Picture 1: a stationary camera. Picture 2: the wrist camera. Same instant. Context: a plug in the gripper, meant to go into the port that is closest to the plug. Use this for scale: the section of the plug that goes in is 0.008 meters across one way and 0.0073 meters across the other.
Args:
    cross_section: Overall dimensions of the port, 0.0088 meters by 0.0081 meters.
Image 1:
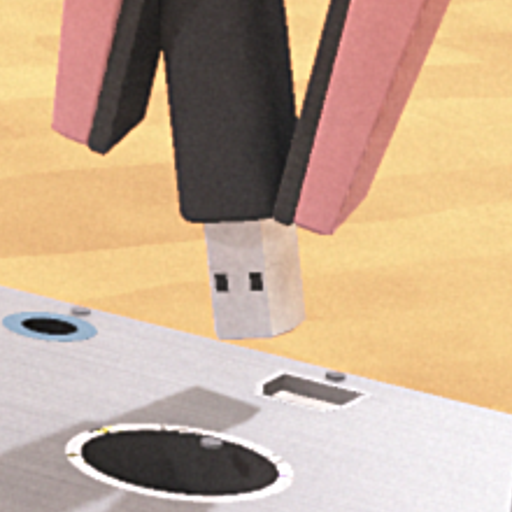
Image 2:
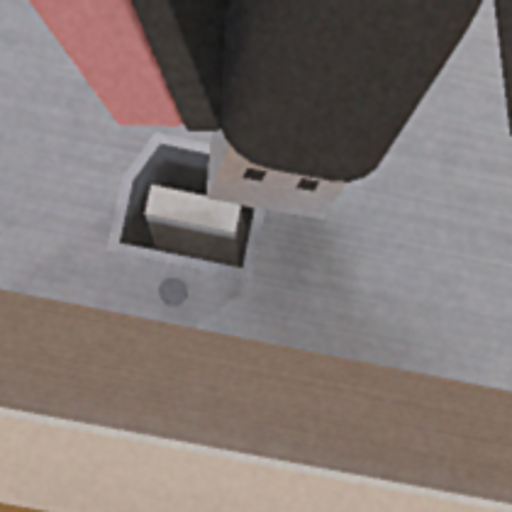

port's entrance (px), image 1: (307, 393)
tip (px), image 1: (256, 331)
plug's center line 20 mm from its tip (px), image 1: (235, 130)
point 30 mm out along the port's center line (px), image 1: (345, 96)
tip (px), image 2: (268, 160)
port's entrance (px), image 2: (192, 204)
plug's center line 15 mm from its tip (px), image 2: (314, 65)
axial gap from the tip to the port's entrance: 6 mm
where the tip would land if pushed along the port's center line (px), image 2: (271, 193)
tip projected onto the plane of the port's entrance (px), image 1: (249, 385)
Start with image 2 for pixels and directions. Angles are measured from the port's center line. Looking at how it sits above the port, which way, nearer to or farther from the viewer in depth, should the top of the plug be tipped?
Away from the viewer
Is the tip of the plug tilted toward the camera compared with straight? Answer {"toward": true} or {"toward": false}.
{"toward": false}
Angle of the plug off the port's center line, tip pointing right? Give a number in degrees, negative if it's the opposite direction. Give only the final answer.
-13.1
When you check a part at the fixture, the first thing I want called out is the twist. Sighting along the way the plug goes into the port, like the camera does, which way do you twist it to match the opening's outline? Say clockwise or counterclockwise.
clockwise
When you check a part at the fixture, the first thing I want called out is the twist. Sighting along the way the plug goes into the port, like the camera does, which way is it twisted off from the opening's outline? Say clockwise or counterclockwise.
counterclockwise
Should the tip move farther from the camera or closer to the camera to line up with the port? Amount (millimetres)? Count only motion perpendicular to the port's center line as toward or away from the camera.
0 mm
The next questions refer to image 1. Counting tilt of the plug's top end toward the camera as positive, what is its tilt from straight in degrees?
-4.6°
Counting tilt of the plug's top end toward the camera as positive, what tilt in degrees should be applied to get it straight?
4.6°
